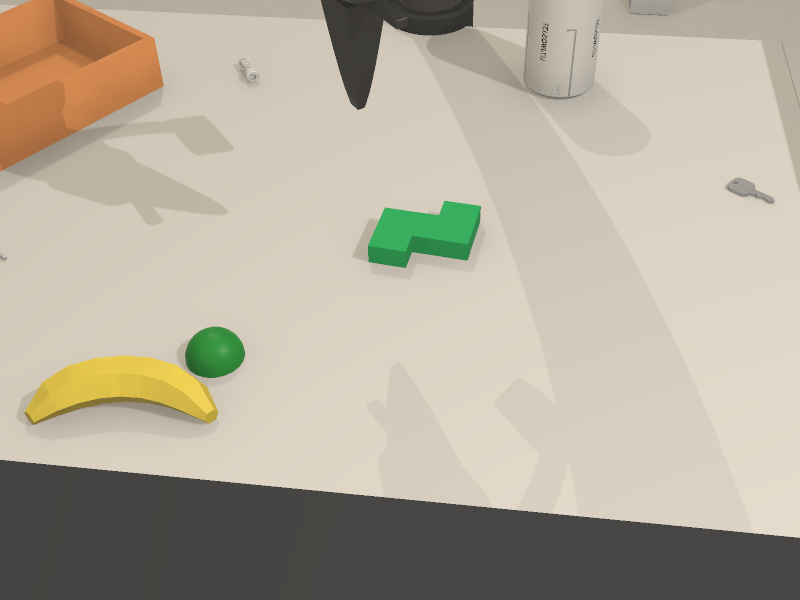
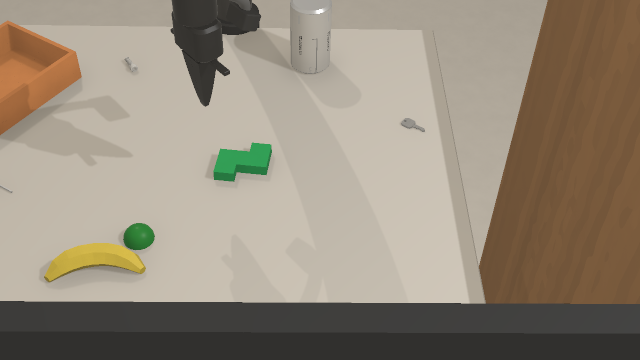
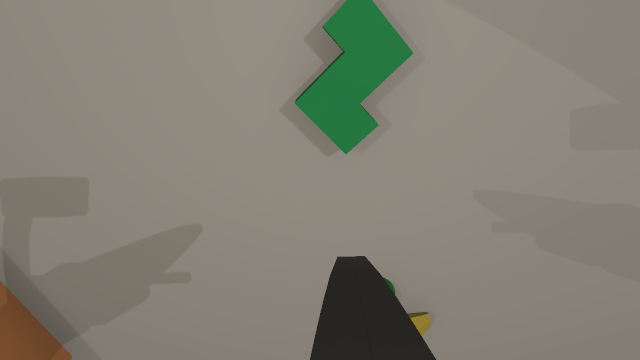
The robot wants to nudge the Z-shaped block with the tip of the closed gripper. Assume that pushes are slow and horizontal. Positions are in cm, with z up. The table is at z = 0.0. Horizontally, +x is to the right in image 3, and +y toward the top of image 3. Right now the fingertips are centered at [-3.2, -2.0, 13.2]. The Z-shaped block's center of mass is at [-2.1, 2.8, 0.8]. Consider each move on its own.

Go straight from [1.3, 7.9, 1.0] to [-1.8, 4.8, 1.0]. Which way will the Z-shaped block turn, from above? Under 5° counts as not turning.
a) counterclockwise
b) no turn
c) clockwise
a

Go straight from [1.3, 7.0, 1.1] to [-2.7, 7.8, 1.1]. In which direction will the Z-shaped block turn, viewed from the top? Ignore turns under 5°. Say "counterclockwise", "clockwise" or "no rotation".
counterclockwise

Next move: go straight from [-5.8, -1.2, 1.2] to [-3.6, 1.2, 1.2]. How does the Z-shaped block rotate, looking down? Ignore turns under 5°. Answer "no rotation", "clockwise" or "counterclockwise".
no rotation
